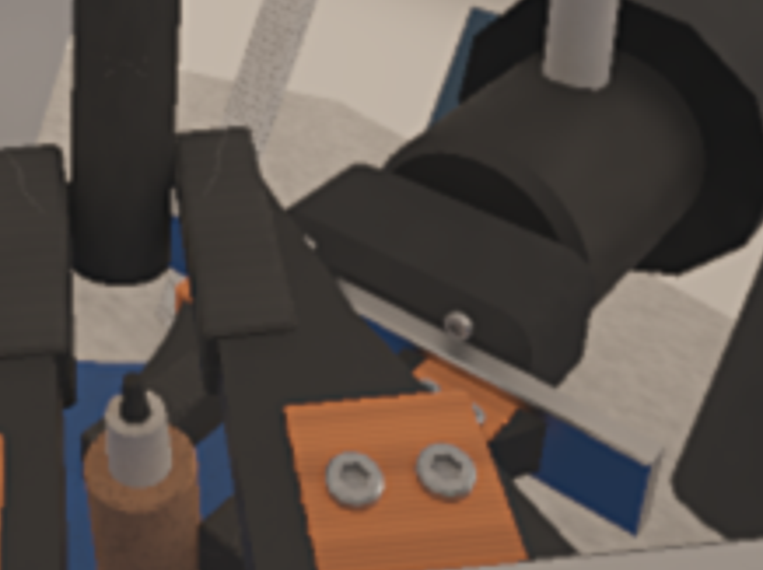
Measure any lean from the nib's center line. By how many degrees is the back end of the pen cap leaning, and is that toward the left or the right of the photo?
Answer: 6.7°, toward the right.
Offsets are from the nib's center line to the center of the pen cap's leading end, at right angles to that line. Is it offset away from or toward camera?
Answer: Toward
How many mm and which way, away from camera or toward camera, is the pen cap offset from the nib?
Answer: 12 mm toward the camera.
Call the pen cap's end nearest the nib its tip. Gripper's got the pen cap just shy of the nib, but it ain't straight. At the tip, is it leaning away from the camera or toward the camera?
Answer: Toward
